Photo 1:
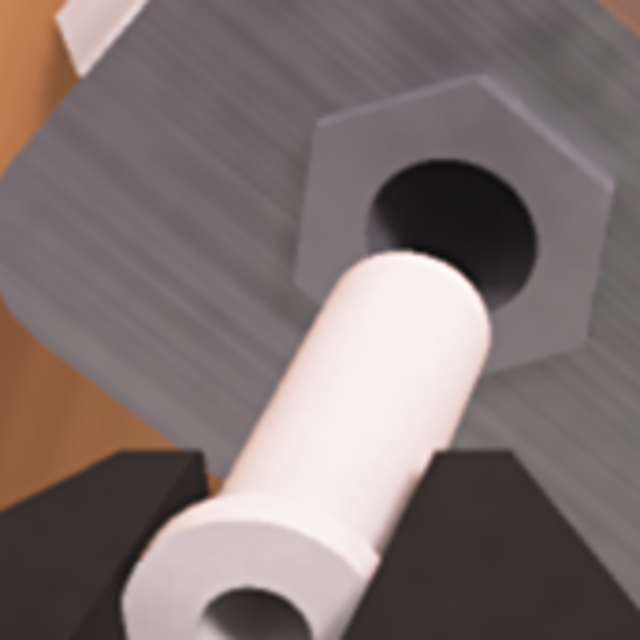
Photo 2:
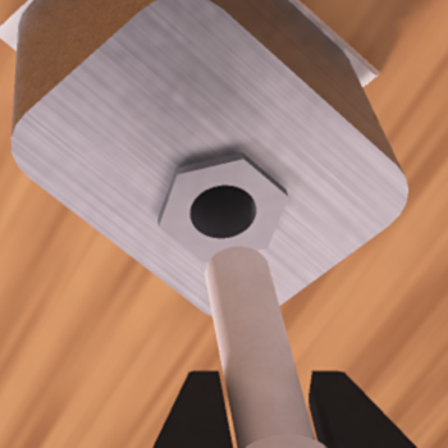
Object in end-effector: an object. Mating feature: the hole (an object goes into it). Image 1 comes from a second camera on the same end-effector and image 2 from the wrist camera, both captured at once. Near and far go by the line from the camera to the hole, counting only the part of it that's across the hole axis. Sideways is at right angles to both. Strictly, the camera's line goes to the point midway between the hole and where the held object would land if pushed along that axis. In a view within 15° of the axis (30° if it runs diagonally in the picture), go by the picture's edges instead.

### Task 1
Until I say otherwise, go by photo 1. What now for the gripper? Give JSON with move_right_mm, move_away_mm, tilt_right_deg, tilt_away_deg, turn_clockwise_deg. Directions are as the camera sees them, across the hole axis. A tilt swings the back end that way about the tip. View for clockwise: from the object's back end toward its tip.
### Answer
{"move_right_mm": 0.0, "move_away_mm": -0.1, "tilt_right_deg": 0, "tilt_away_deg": 0, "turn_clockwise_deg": 0}

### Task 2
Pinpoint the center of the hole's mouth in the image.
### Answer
(451, 239)

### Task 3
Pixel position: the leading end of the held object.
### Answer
(407, 328)

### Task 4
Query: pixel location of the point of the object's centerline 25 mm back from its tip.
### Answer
(278, 591)

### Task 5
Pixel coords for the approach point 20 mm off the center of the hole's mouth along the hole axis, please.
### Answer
(366, 414)

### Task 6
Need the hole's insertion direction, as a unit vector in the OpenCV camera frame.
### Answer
[0.00, -0.46, 0.89]

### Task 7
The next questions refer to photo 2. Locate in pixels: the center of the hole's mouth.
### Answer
(223, 212)

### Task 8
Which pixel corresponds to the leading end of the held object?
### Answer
(236, 271)

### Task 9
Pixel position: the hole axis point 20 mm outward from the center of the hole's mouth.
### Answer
(249, 333)

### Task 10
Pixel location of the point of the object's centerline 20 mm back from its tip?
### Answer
(269, 414)

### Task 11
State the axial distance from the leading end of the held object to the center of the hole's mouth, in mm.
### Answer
10.6 mm

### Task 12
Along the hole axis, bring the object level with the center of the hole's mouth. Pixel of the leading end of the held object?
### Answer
(223, 211)

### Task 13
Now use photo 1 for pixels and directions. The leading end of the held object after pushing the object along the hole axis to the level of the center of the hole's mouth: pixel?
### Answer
(450, 240)
